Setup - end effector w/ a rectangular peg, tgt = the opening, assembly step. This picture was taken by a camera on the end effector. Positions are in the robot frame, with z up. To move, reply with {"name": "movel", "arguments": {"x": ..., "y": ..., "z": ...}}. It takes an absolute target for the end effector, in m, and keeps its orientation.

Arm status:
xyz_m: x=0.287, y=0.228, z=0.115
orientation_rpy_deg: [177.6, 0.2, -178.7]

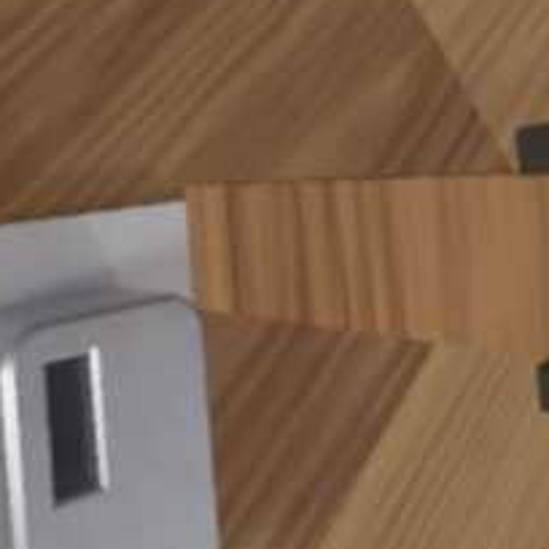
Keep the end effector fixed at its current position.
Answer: {"name": "movel", "arguments": {"x": 0.287, "y": 0.228, "z": 0.115}}
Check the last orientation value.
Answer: [177.6, 0.2, -178.7]
